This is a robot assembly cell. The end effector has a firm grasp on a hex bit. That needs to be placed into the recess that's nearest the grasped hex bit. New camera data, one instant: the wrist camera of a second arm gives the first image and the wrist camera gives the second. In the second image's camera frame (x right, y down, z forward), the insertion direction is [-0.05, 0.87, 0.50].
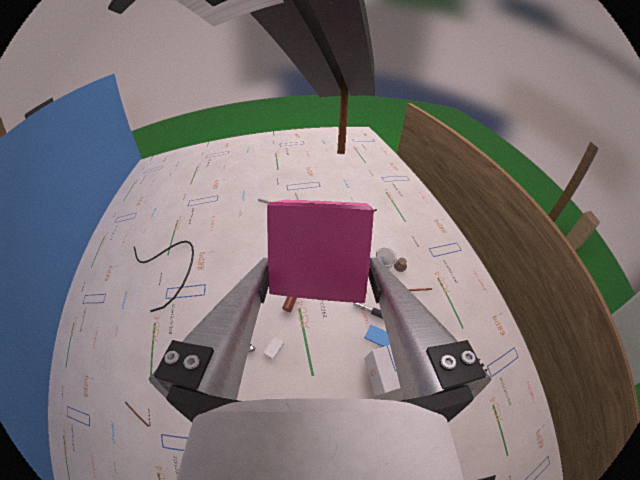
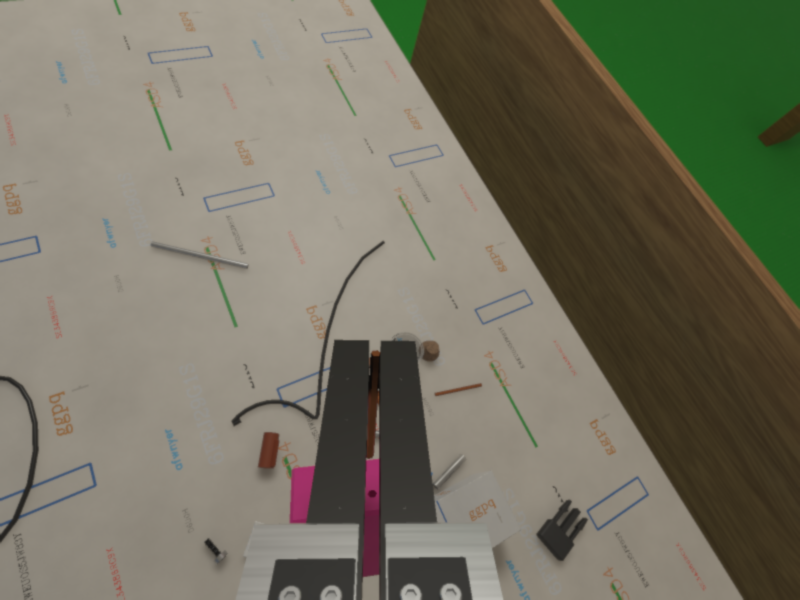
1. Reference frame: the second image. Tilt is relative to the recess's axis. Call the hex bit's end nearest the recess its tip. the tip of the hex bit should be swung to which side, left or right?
right
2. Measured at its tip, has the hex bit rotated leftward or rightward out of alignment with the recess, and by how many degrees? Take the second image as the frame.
Leftward, 2°
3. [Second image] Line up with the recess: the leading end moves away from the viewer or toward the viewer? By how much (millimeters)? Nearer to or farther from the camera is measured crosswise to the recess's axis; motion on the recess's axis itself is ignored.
away, 0.2 mm
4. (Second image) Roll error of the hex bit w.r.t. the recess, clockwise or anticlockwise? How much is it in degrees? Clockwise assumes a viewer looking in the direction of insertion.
Can't tell exactly from this view: probably between 6° clockwise and 25° anticlockwise. I'd look again from closer, or from another side.
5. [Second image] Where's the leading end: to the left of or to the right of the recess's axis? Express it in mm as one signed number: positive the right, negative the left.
-1.7
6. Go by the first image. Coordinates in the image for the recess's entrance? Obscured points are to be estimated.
(342, 203)
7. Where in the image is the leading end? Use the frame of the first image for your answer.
(341, 153)
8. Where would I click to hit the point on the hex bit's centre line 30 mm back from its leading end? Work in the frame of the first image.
(344, 100)
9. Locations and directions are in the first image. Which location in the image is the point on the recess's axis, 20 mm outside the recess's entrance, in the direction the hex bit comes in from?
(343, 165)
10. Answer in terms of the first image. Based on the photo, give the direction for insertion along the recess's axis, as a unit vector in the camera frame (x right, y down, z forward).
[-0.03, 0.98, 0.22]
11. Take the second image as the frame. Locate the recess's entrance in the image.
(372, 493)
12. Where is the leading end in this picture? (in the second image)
(369, 455)
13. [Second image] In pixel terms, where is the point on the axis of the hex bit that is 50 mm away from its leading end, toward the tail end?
(375, 365)
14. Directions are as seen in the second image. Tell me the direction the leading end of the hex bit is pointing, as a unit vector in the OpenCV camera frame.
[-0.08, 0.87, 0.49]
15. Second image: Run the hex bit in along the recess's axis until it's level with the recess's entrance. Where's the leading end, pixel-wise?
(368, 494)
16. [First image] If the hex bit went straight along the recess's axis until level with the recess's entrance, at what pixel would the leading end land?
(339, 203)
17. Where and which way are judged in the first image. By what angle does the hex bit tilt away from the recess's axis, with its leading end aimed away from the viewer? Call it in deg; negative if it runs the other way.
0
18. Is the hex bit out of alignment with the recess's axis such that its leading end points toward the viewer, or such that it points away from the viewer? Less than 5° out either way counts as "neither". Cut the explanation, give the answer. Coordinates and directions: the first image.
neither
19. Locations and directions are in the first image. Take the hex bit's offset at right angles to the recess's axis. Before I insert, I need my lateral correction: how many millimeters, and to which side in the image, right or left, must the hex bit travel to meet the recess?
1.7 mm, right
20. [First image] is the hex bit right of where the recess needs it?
no
